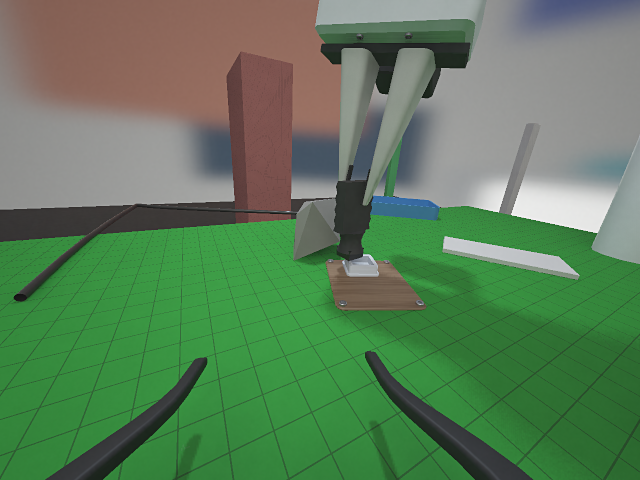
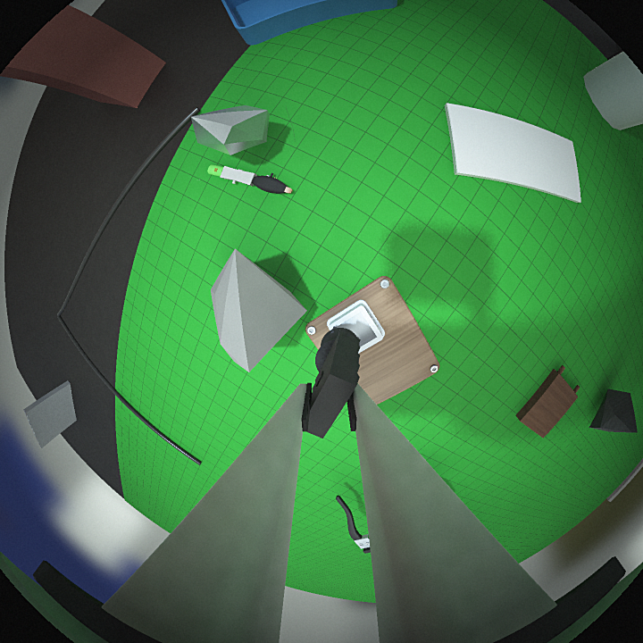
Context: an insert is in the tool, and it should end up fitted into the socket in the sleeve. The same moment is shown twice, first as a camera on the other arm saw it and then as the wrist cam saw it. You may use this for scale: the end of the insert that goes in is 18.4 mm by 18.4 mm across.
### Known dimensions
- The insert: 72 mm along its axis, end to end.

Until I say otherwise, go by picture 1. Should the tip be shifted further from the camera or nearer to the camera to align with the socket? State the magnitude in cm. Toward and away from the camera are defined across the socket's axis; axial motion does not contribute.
Further, 0.26 cm

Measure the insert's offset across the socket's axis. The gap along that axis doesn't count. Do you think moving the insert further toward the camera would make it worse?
Yes

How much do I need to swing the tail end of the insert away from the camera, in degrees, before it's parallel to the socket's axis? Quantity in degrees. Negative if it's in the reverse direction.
0

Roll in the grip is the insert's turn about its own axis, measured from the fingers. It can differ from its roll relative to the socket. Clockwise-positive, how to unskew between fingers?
-25°

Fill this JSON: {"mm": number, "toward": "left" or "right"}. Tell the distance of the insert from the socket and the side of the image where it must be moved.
{"mm": 11.5, "toward": "right"}

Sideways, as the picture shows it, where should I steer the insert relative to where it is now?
Further right

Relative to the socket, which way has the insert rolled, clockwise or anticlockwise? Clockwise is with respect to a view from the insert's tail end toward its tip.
Anticlockwise

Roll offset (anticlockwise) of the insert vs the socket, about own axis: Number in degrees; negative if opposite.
+31
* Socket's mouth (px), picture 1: (360, 260)
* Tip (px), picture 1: (349, 256)
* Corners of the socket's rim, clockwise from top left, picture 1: (348, 255), (368, 255), (374, 264), (352, 264)
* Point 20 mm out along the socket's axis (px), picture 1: (363, 241)
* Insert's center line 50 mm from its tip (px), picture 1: (354, 205)
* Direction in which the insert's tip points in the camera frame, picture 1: [-0.04, 0.94, 0.34]
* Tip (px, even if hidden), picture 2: (340, 342)
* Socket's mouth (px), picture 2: (355, 332)
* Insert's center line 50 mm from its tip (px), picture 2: (332, 382)
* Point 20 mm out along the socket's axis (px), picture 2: (355, 343)
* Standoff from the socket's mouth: 0.39 cm
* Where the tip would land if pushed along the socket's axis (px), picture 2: (341, 340)
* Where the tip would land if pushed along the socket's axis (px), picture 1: (349, 259)
